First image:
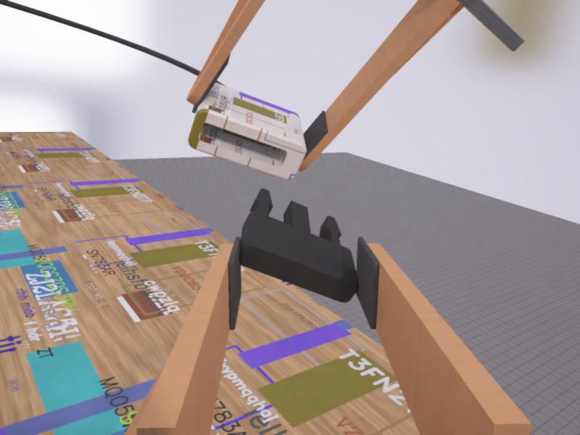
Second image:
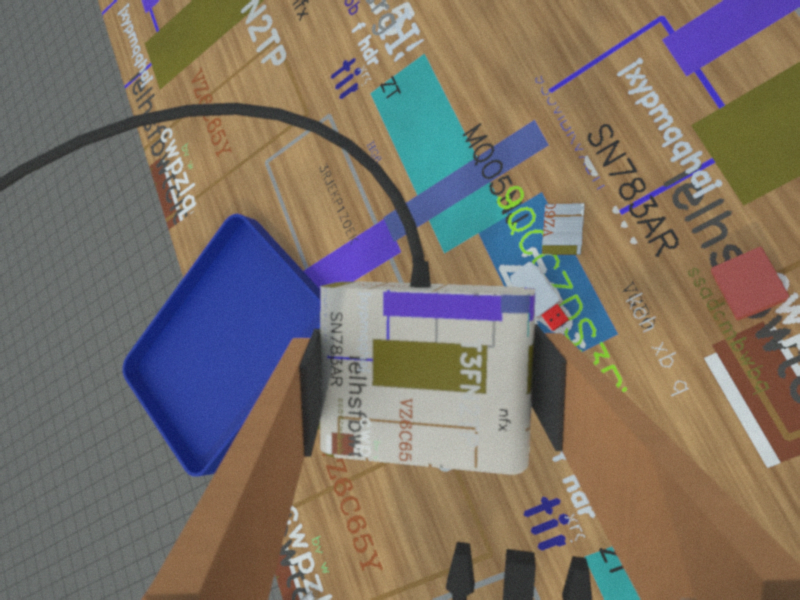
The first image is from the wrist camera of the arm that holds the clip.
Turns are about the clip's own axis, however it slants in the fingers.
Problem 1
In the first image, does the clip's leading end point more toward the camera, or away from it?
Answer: Away
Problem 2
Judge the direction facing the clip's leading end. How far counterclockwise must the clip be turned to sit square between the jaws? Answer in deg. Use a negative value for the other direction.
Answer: -24.9
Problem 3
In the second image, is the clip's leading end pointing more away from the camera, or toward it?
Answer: Toward
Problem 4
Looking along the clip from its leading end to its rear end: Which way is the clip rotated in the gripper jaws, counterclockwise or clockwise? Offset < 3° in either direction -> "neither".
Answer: Counterclockwise
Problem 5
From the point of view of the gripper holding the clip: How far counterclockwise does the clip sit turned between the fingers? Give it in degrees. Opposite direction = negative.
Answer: -24.9
